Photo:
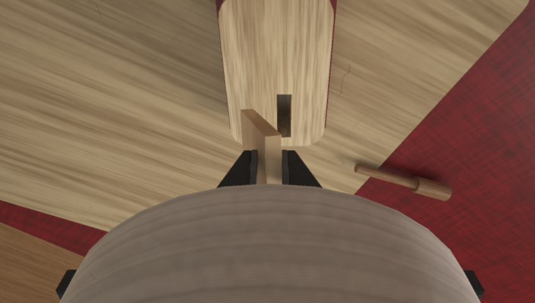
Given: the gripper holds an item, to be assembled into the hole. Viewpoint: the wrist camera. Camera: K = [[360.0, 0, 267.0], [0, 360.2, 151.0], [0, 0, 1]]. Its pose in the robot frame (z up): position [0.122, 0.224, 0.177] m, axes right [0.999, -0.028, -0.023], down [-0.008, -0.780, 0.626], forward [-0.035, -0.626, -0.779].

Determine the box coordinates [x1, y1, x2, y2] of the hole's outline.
[276, 94, 291, 137]
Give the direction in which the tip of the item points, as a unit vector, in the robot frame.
[-0.26, -0.36, -0.90]
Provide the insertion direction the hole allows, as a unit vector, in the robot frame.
[0.00, 0.00, -1.00]
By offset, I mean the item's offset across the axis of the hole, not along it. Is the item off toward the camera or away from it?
away
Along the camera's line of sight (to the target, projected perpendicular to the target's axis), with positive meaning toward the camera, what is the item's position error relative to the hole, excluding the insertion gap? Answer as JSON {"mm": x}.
{"mm": -2}
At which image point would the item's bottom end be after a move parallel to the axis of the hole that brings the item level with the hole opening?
[249, 119]
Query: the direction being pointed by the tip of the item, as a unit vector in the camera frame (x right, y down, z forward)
[-0.23, -0.28, 0.93]
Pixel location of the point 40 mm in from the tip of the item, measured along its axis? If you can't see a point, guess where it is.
[268, 161]
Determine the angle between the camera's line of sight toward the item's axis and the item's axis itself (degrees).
17°
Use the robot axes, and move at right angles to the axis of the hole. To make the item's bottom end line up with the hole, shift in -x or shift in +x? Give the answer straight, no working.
+x
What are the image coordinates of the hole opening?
[284, 116]
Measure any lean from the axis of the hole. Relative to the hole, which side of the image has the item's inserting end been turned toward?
Left
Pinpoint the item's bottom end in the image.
[247, 134]
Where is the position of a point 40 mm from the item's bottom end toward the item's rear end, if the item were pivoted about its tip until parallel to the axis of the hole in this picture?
[240, 198]
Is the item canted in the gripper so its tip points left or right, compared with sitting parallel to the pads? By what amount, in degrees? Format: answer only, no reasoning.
left, 14°
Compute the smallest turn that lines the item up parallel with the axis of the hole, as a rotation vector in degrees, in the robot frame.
[21, -15, 0]
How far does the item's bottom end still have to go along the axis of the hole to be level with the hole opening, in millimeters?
12 mm
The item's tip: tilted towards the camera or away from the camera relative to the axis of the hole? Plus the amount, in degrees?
away, 23°
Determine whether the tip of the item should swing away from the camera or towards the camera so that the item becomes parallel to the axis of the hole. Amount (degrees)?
towards, 23°
